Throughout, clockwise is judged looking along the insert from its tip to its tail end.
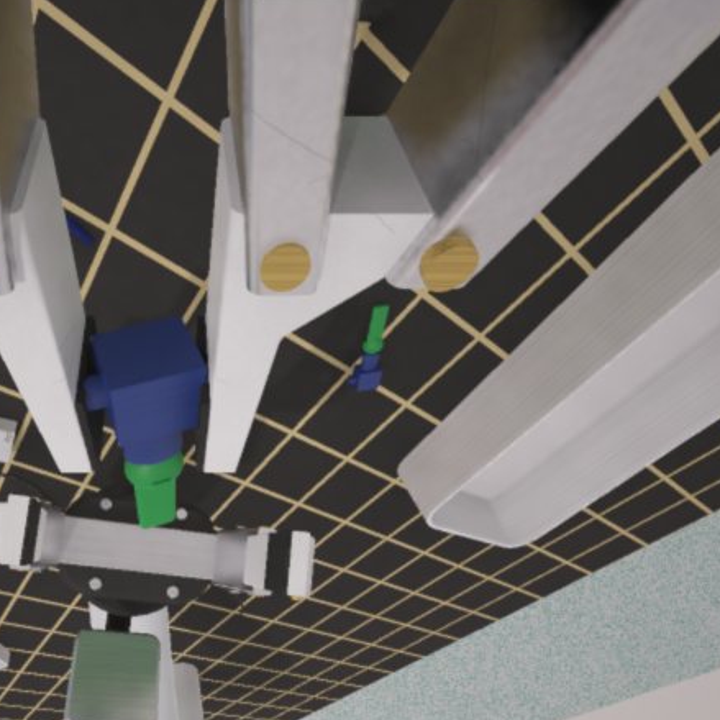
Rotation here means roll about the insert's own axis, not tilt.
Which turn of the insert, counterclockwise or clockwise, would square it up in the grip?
Counterclockwise
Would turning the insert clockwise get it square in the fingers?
No
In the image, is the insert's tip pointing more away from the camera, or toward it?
Away
